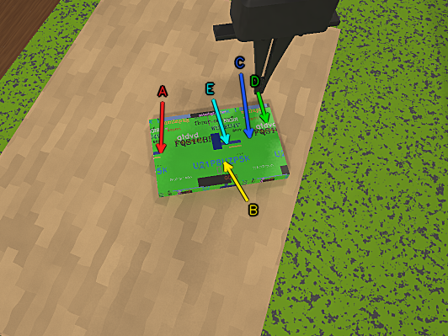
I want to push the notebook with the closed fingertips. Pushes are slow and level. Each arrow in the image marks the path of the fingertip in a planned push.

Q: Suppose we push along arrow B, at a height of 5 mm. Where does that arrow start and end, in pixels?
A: From [247, 200] to [225, 163]

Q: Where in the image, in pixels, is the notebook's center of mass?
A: [216, 148]

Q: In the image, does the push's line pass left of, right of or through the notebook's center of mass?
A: Through it

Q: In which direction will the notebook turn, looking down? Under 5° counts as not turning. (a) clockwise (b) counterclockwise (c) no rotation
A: c
